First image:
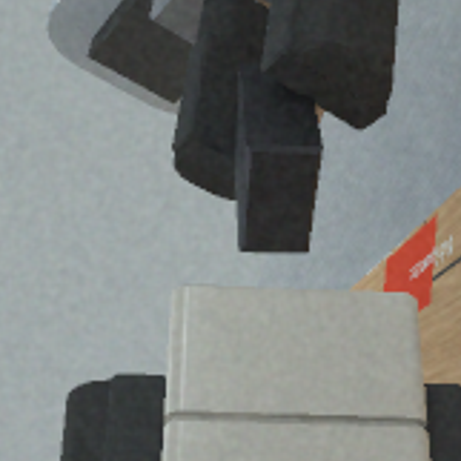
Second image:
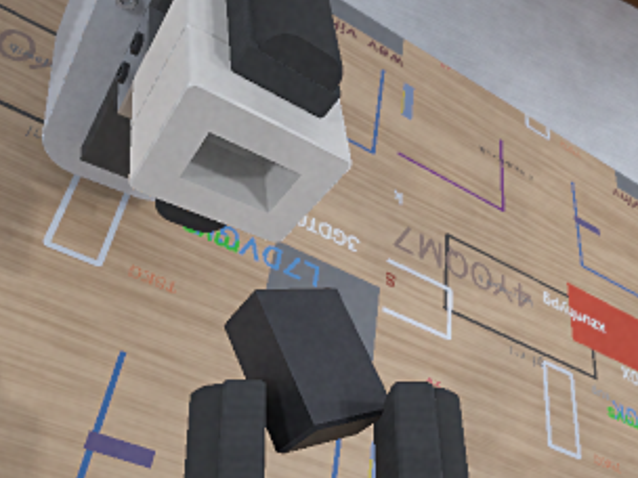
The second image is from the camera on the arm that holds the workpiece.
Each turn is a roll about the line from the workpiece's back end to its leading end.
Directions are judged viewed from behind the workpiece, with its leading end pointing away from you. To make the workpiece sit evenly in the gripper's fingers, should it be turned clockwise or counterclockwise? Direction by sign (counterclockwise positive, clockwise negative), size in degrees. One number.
34
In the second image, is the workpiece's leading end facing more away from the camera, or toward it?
away
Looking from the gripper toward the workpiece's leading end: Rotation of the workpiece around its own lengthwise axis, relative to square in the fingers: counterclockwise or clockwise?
clockwise
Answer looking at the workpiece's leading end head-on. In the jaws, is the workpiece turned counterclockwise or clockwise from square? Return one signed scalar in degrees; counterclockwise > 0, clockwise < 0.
34
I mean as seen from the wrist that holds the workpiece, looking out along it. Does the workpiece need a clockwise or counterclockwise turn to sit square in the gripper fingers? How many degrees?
counterclockwise, 34°
